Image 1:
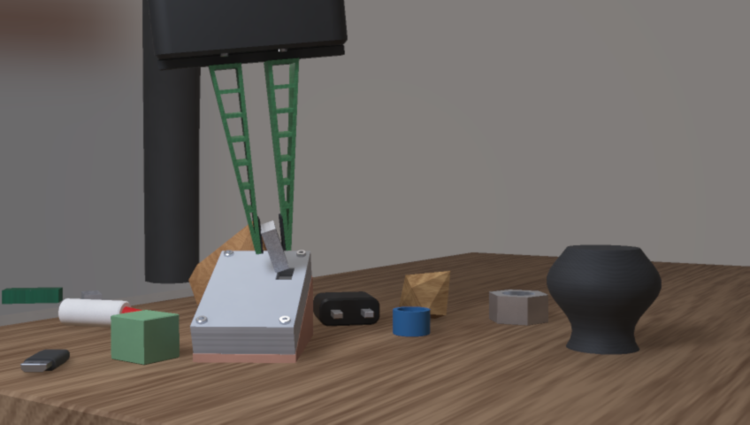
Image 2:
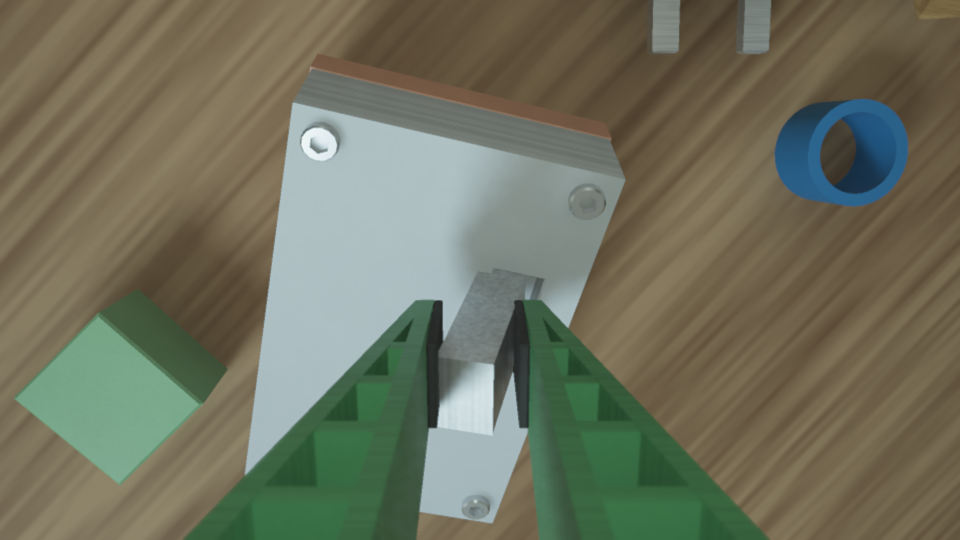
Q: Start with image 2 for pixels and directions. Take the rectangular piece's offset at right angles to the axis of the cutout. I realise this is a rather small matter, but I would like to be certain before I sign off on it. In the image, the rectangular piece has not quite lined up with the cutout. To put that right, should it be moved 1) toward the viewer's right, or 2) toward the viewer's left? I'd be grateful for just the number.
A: 1

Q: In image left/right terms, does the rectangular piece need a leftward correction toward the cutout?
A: No

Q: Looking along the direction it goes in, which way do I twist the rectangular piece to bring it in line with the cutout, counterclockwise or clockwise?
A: Twist it 14° clockwise.

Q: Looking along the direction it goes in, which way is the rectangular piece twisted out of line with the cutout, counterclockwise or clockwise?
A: It's twisted 14° counterclockwise out of line.

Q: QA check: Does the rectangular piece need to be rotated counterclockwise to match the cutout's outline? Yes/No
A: No

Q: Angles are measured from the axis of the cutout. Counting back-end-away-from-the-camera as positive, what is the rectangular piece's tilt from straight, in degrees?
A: -5 degrees

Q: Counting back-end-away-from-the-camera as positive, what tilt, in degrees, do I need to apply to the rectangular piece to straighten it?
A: 5 degrees

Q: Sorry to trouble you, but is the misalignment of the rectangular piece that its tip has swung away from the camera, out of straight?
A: Yes

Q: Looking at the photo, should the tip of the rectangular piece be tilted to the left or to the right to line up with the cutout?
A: To the left.

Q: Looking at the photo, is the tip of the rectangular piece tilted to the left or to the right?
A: To the right.

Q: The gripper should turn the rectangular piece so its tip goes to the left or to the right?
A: So the tip goes to the left.

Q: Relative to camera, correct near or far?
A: Far
